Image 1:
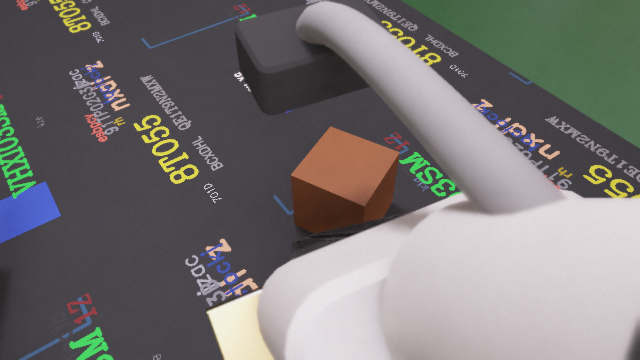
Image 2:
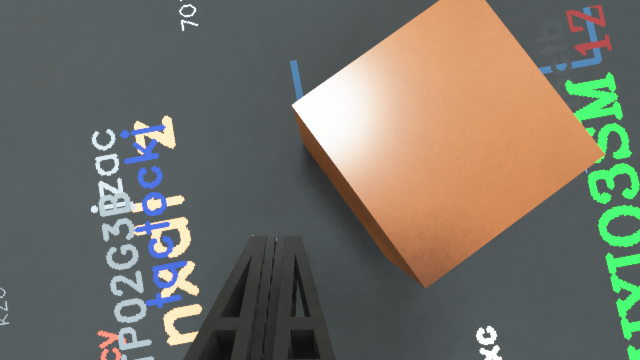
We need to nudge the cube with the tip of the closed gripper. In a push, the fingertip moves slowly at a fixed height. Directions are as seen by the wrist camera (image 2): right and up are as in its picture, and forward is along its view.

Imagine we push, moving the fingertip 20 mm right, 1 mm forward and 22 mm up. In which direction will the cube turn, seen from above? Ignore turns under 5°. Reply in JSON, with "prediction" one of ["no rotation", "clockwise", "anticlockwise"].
{"prediction": "clockwise"}
